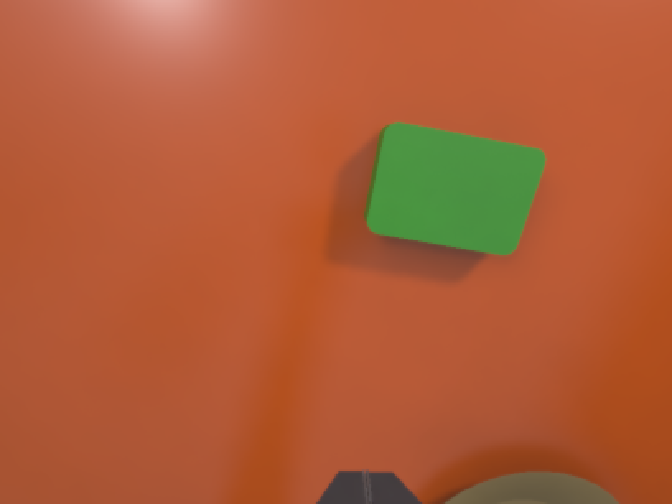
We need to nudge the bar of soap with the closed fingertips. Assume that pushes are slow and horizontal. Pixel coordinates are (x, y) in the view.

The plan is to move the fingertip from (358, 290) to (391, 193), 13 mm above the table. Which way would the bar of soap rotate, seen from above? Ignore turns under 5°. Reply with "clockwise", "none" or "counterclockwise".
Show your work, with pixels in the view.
In the view, it goes mostly up.
The center of mass is at (448, 190).
The push's line passes left of the center of mass.
Pushing up, left of the center of mass, turns it clockwise.
Answer: clockwise
